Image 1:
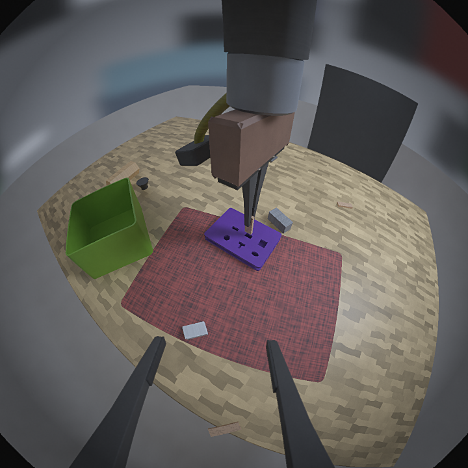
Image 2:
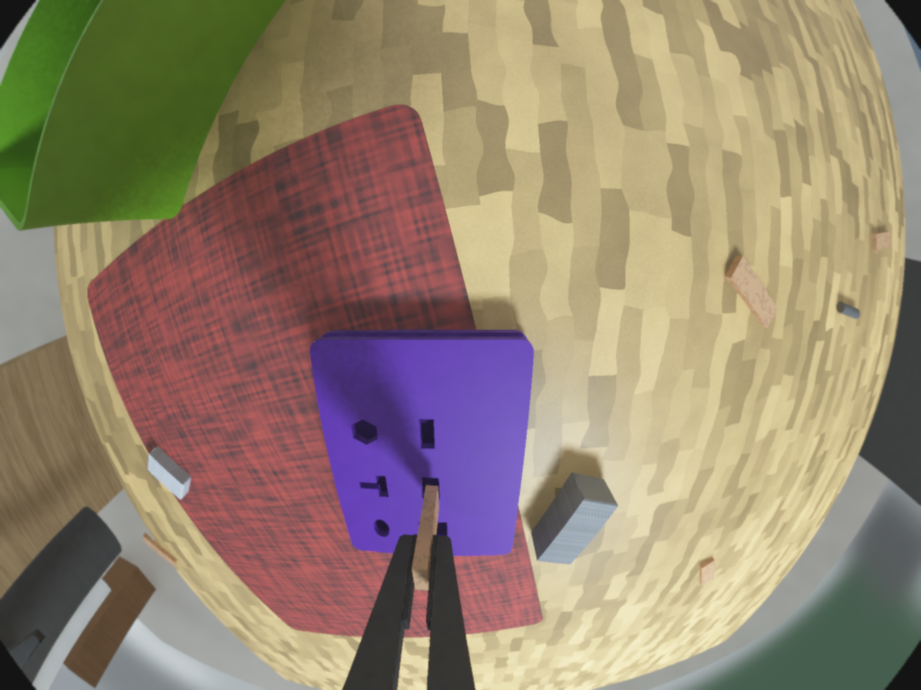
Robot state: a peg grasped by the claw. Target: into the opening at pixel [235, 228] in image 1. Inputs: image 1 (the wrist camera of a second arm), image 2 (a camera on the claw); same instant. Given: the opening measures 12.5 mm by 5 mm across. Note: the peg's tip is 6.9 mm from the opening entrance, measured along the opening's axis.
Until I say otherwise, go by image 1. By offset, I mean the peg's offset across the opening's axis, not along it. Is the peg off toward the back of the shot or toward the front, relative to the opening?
Toward the front
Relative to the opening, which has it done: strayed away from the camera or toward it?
toward
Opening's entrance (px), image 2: (427, 434)
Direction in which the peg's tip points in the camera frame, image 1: [0.00, 0.58, 0.81]
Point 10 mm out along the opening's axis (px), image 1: (235, 224)
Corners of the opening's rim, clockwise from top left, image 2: (419, 419), (433, 419), (434, 448), (421, 448)
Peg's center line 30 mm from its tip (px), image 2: (424, 559)
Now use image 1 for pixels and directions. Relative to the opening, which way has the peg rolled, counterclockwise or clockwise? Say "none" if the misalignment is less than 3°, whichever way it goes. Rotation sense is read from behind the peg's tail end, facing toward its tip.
none
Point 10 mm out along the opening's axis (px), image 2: (424, 450)
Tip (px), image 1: (248, 232)
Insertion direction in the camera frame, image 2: [0.00, -0.29, 0.96]
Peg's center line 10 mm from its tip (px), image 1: (248, 228)
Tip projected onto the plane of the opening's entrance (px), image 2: (433, 485)
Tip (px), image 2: (432, 497)
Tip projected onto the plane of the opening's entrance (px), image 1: (248, 234)
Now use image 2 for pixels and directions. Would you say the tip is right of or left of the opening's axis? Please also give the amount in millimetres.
Right, 4.9 mm
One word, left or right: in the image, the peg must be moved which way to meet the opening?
left
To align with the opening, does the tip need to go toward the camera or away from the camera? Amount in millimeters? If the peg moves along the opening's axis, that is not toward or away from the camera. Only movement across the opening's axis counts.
Toward, 23.9 mm
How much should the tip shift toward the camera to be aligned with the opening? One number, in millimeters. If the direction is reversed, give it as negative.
23.9
